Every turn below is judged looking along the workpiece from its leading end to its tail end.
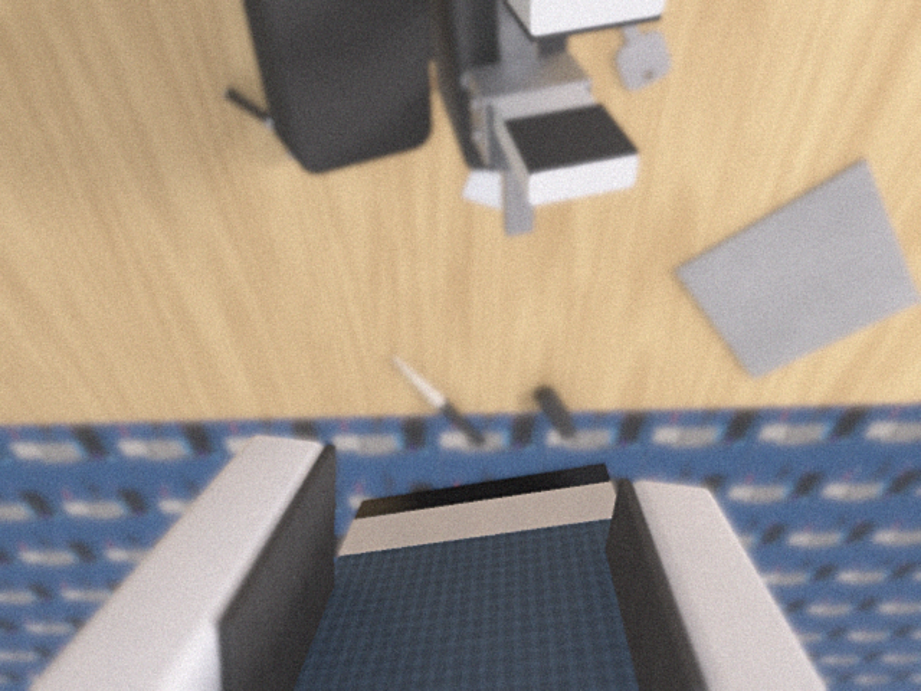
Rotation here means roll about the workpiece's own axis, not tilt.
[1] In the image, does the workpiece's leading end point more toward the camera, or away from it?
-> away
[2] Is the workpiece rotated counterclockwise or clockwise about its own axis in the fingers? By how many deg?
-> clockwise, 18.1 degrees
